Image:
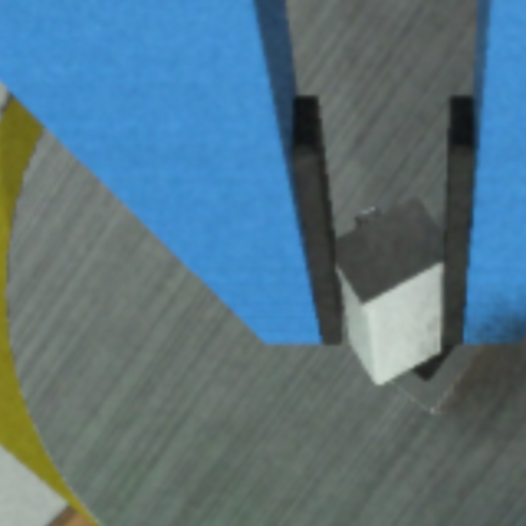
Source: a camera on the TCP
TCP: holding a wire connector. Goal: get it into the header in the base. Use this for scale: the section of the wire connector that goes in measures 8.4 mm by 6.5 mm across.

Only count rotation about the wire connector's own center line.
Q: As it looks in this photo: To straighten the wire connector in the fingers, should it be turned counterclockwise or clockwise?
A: clockwise
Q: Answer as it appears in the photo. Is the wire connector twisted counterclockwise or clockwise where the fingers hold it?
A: counterclockwise
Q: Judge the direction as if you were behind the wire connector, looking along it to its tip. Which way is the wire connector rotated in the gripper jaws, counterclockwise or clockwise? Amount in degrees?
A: counterclockwise, 30°
